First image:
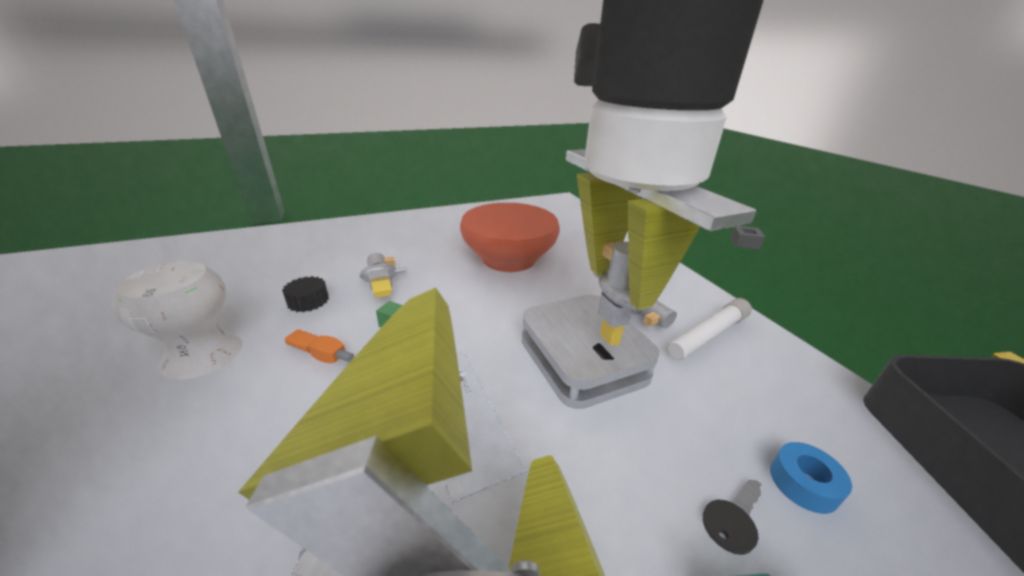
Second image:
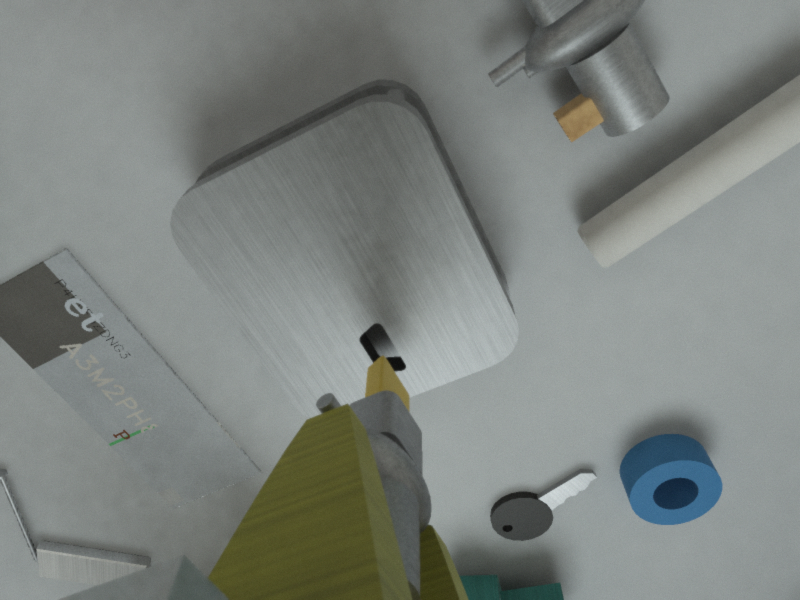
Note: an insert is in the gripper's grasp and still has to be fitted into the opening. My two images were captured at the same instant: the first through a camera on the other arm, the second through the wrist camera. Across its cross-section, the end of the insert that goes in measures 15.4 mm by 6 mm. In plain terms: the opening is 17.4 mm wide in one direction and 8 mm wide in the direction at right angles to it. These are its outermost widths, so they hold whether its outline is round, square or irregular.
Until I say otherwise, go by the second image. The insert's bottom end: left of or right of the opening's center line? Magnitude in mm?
Right, 2.1 mm

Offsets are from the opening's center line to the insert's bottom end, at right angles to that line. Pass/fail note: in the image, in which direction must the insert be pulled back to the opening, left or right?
Left

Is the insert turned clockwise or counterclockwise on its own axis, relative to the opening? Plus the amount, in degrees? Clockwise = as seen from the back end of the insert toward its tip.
0°
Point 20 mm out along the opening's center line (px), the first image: [607, 327]
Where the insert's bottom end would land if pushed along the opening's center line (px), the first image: [605, 353]
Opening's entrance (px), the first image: [602, 352]

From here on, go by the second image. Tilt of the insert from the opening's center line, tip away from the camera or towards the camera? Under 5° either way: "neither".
neither
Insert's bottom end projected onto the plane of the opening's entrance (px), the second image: [388, 353]
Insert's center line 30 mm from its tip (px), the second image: [382, 462]
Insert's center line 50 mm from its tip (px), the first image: [624, 269]
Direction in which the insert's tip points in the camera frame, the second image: [0.00, -0.52, 0.86]
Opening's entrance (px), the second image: [381, 350]
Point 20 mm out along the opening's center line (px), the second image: [377, 395]
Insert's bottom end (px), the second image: [387, 379]
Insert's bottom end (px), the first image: [608, 338]

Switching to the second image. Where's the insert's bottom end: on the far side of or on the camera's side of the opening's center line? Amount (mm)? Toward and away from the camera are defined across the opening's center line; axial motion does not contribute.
Far side, 0.6 mm

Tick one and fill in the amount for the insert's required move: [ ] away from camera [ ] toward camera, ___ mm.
Toward camera, 0.6 mm
